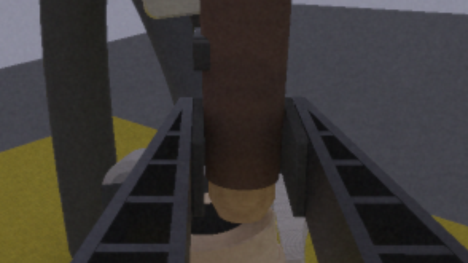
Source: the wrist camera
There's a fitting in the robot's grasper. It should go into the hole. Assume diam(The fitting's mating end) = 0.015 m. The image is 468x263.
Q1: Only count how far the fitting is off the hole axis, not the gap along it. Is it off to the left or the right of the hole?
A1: right
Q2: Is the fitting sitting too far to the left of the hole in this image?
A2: No
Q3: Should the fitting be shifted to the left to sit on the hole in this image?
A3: Yes
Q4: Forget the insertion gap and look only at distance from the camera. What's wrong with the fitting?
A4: Too close to the camera.
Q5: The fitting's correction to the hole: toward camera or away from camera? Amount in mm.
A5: Away from camera, 2.8 mm.
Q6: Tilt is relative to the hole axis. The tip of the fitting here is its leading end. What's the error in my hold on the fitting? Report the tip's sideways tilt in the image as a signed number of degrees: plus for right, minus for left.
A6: -7°
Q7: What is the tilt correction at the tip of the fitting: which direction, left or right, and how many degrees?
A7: Right, 7°
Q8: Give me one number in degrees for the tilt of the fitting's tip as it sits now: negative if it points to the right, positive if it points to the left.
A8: +7°
